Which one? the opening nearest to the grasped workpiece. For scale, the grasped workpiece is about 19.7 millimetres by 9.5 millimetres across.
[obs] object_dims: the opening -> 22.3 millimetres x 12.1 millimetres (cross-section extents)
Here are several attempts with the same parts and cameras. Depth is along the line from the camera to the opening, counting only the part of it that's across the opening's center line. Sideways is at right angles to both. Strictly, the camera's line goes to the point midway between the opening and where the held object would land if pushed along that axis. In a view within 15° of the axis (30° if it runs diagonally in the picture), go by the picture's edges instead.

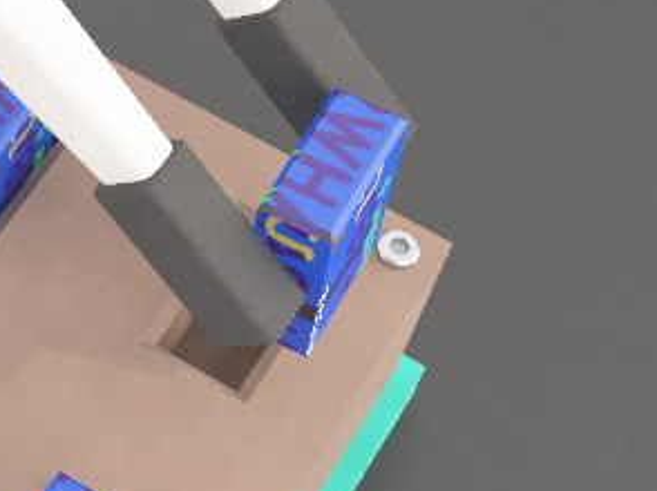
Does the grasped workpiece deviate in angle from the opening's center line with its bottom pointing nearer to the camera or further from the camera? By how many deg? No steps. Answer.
0 deg

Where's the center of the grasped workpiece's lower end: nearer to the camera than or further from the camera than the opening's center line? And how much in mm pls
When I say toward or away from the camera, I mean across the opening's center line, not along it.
Nearer, 2.1 mm
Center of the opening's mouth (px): [241, 299]

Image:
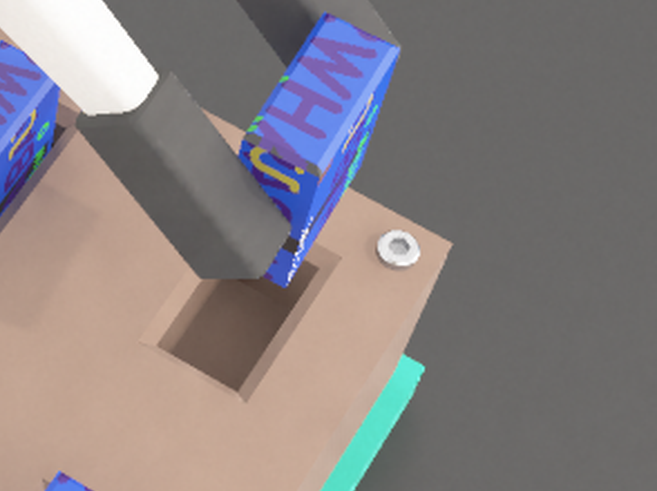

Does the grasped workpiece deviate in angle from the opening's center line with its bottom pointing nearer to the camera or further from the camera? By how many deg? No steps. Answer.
Further, 3 deg

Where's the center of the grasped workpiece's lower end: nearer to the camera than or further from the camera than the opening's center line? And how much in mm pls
Nearer, 0.5 mm
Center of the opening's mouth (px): [241, 299]

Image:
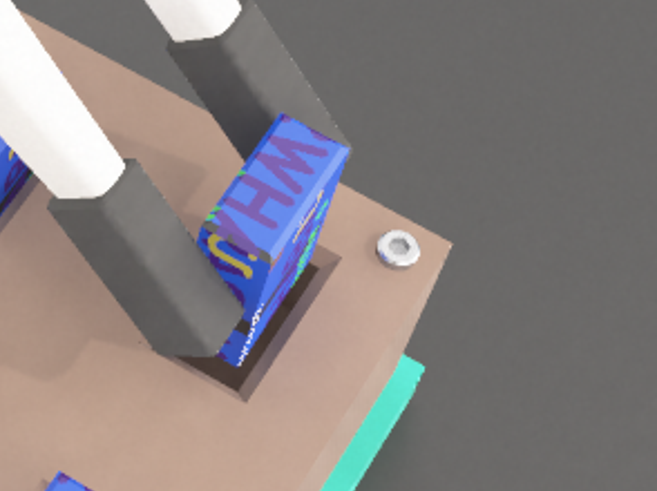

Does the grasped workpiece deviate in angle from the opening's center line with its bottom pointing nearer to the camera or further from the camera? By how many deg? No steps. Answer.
0 deg

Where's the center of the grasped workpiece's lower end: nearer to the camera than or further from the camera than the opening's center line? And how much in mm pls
0.0 mm
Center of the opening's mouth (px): [241, 299]

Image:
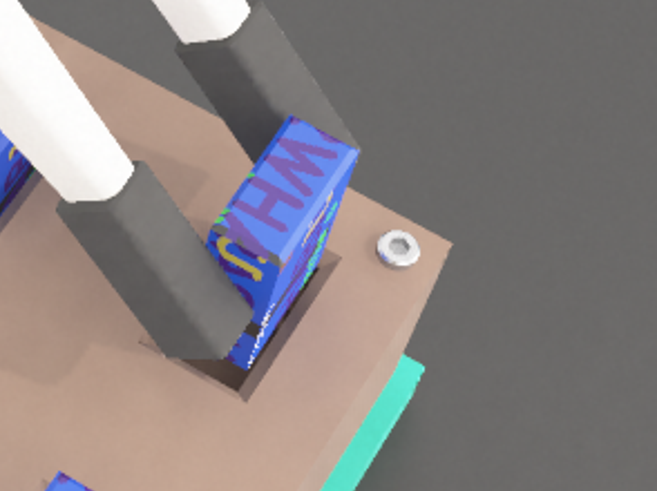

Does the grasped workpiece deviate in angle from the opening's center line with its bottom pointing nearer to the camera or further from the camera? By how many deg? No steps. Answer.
0 deg

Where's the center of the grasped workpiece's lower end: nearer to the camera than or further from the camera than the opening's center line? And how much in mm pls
Nearer, 0.4 mm
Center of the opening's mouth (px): [241, 299]

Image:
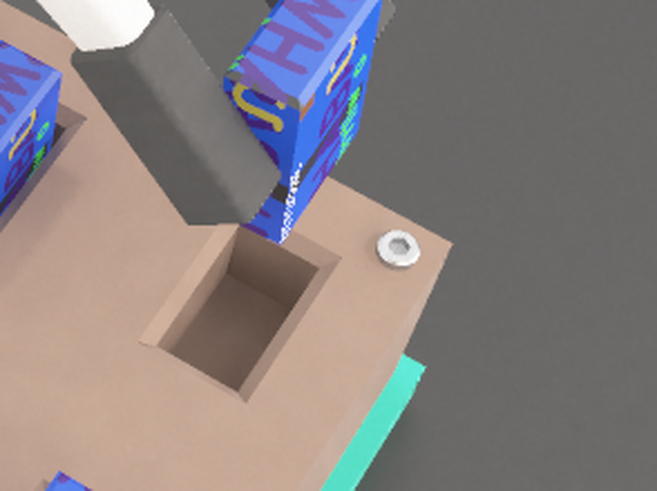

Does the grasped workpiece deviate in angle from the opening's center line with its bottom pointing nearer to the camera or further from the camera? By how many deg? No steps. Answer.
Nearer, 2 deg

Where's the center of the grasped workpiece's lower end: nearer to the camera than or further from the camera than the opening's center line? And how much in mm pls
Further, 3.4 mm
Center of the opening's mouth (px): [241, 299]

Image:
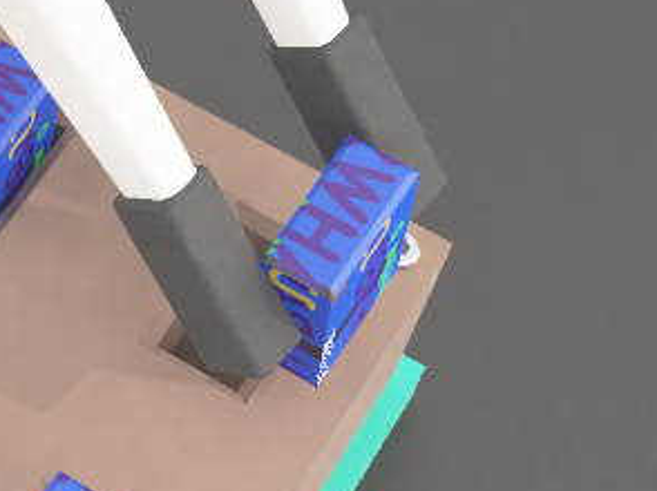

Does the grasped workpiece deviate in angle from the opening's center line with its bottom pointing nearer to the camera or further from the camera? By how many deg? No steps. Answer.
Further, 7 deg

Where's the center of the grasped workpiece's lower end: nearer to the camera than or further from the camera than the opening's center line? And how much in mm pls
Nearer, 1.0 mm
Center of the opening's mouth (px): [241, 299]

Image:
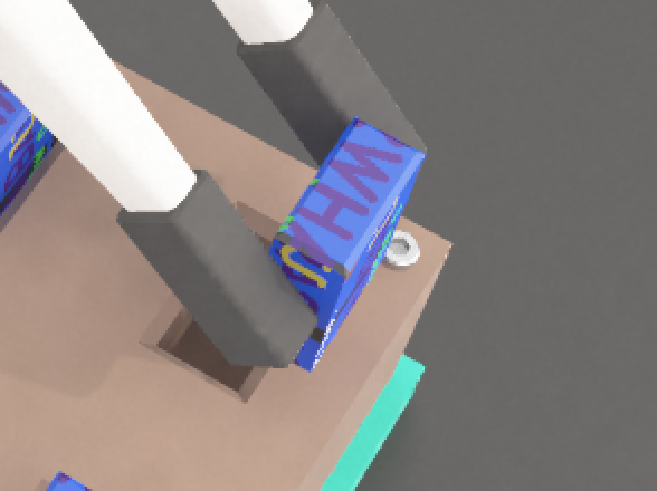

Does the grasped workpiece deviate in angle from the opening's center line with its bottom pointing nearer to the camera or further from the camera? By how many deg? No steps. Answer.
Further, 3 deg
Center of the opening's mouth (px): [241, 299]
